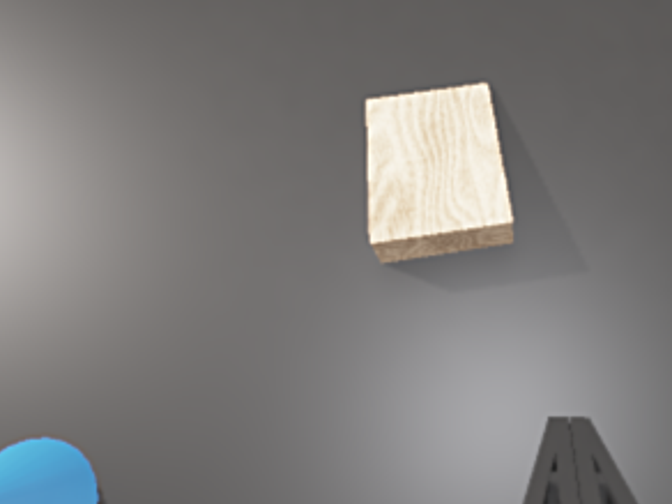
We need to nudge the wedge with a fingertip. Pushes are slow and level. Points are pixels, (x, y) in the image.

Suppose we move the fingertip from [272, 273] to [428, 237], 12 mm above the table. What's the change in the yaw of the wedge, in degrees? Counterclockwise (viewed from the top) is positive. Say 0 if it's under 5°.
24

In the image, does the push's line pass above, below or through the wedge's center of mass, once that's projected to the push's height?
Below it

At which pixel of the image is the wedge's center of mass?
[437, 182]

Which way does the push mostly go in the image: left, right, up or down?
right
